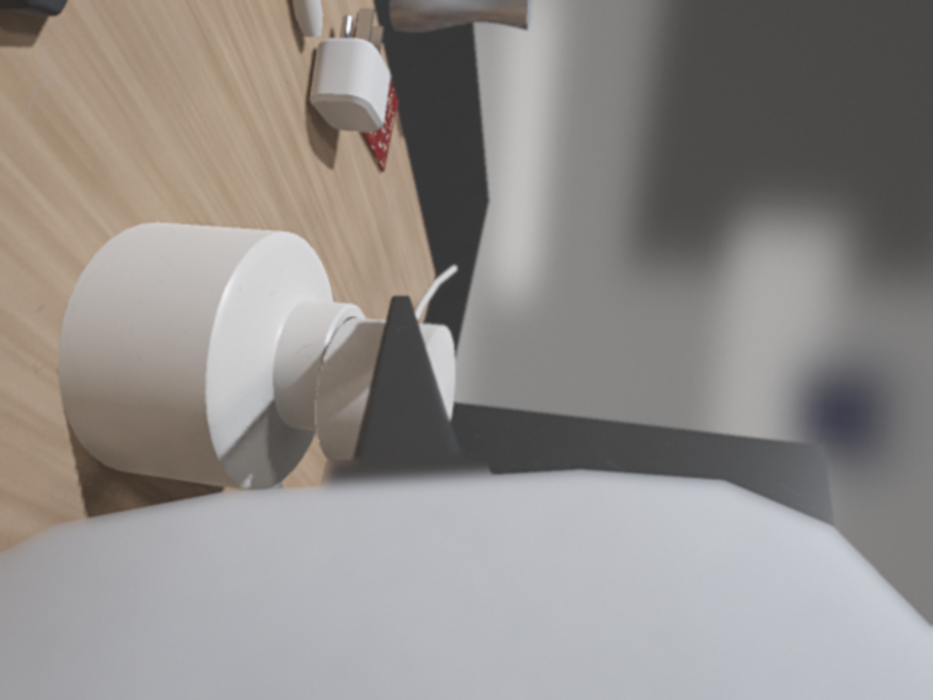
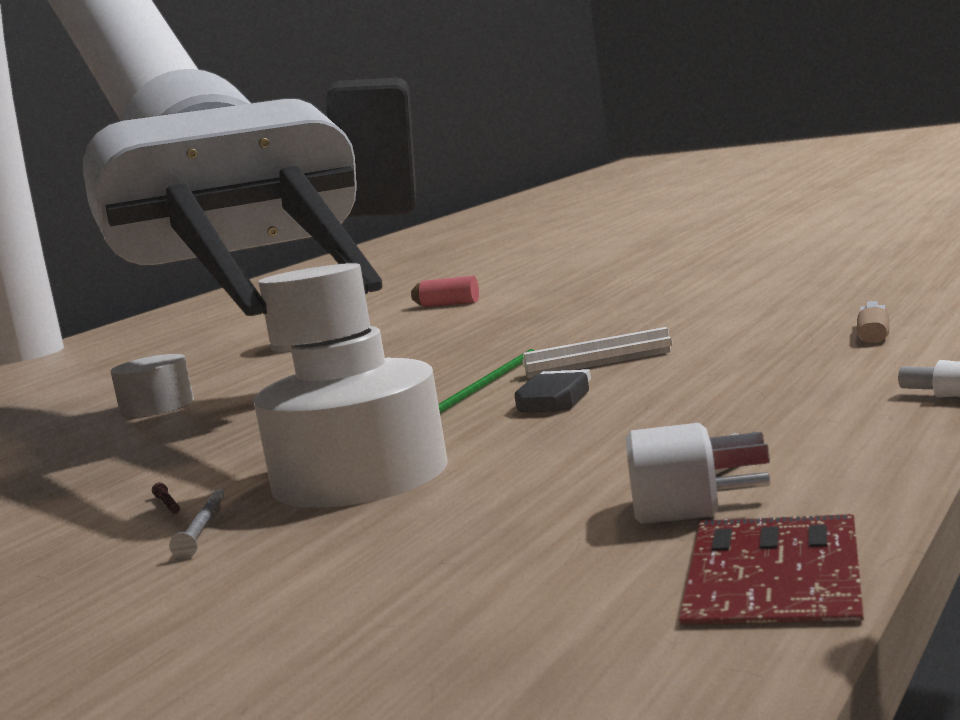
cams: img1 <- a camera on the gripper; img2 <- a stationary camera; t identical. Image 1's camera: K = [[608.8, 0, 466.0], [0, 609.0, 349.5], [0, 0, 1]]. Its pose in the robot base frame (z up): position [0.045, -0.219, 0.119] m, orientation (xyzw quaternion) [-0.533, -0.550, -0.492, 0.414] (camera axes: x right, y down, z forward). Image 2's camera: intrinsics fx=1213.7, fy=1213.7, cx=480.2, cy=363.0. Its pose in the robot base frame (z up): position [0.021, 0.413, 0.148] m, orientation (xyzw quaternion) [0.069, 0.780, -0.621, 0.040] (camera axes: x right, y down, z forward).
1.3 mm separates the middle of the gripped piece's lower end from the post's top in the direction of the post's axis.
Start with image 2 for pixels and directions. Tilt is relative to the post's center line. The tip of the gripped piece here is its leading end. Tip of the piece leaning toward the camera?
Yes

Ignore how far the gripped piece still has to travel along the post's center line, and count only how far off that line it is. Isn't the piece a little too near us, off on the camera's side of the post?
No

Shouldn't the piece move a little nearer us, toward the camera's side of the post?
Yes

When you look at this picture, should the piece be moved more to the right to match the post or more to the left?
right

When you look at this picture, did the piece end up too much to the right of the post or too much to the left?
left
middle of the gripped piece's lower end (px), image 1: [348, 390]
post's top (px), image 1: [348, 369]
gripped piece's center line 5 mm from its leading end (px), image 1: [366, 393]
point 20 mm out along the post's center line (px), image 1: [418, 376]
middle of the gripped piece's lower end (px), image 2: [320, 334]
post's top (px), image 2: [334, 336]
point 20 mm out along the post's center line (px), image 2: [326, 286]
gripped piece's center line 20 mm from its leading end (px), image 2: [311, 284]
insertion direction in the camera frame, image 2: [0.15, 0.96, 0.23]
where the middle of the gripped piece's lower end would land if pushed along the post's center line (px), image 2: [320, 337]
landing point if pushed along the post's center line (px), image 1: [344, 390]

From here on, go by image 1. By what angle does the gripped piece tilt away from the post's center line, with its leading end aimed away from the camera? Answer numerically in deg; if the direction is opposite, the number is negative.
2
